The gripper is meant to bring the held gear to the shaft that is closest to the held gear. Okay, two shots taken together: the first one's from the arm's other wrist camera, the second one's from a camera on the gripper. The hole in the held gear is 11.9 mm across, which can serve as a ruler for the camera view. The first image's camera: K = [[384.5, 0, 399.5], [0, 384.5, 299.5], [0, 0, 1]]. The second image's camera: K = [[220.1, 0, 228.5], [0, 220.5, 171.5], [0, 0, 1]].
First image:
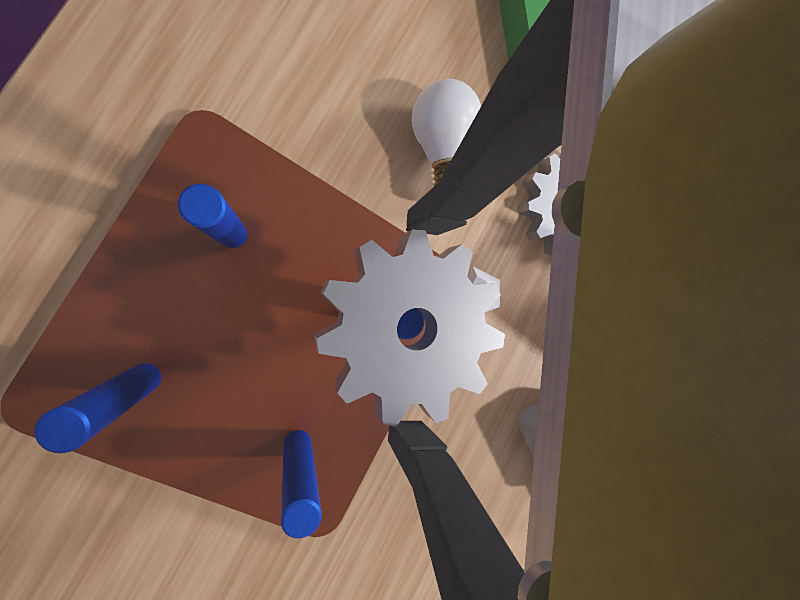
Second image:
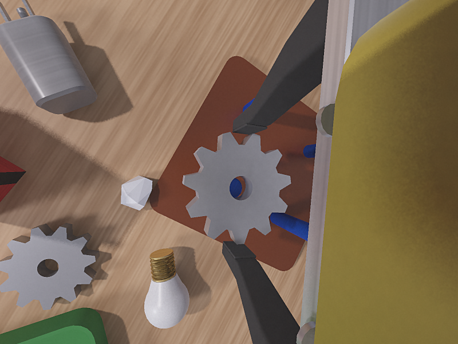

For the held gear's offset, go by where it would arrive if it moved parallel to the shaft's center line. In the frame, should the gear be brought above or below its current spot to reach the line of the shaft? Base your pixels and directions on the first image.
Above
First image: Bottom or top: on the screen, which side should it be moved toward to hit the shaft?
top
